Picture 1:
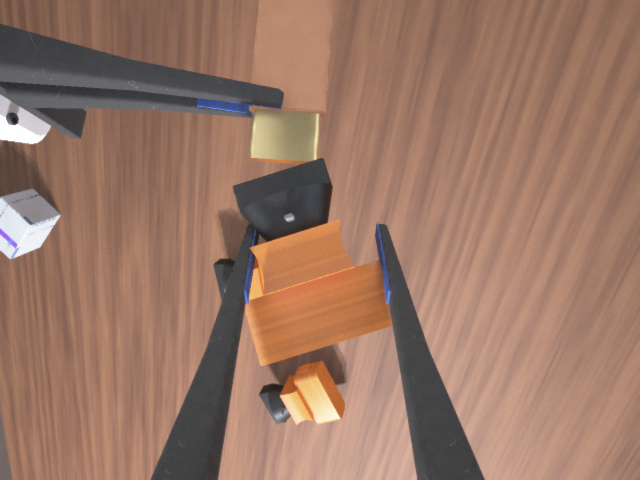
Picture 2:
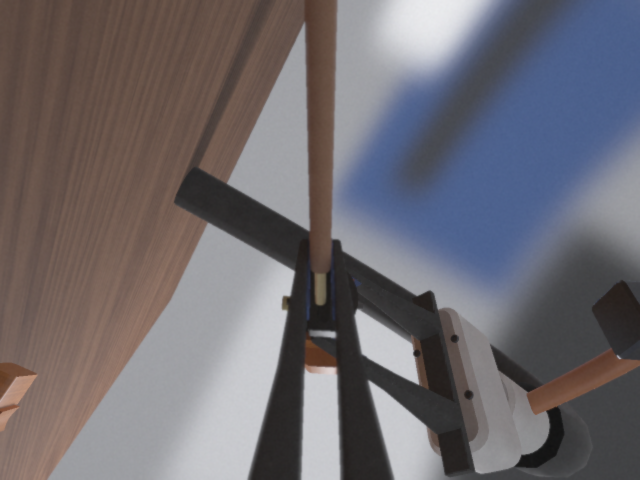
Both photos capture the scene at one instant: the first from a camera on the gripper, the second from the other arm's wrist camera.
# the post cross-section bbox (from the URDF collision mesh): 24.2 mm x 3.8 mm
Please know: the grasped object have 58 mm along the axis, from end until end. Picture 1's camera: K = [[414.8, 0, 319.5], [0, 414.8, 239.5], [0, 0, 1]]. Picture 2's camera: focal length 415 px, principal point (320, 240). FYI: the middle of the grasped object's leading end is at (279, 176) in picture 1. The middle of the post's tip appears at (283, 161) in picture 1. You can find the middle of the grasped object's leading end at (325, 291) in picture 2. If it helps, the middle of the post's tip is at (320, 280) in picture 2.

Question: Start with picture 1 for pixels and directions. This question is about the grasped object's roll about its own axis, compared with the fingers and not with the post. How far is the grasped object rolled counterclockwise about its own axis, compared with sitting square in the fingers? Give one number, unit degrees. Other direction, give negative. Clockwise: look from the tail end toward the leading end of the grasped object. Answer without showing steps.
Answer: +3.7
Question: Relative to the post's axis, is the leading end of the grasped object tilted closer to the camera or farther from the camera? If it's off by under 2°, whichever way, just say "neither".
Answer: Farther
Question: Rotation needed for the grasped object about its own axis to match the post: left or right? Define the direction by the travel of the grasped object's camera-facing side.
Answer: Right
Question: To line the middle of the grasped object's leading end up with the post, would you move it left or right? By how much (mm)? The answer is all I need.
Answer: Right, 0.7 mm
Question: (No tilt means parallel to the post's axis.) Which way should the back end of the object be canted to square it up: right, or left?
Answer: It should be canted left.
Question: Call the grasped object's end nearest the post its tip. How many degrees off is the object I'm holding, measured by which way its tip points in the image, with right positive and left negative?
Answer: -20.8°
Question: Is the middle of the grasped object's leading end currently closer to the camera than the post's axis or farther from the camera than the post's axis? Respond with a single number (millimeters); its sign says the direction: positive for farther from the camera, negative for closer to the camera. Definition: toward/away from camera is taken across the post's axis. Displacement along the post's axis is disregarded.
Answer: -1.7
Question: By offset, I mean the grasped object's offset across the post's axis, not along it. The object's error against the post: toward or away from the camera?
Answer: Toward
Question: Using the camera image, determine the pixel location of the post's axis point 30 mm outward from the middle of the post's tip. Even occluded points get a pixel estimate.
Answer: (276, 246)
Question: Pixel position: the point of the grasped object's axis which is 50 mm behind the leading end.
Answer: (323, 317)
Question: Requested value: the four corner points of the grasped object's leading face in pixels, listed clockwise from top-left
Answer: (231, 186), (323, 156), (324, 167), (240, 193)
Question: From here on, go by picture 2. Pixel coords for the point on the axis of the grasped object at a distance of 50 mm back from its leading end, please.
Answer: (325, 324)
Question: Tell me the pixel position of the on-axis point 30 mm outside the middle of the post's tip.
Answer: (320, 326)
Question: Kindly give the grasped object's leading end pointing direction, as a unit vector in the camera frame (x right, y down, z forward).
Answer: [-0.01, -0.44, -0.90]
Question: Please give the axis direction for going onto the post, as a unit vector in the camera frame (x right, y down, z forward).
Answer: [0.00, -0.74, -0.68]
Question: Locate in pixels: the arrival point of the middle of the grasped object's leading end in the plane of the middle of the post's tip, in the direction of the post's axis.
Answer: (325, 281)
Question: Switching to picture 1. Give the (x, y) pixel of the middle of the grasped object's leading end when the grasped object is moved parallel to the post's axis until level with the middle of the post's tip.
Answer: (281, 159)
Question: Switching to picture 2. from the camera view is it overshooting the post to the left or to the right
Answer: to the right
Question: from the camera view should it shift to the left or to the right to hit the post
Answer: to the left
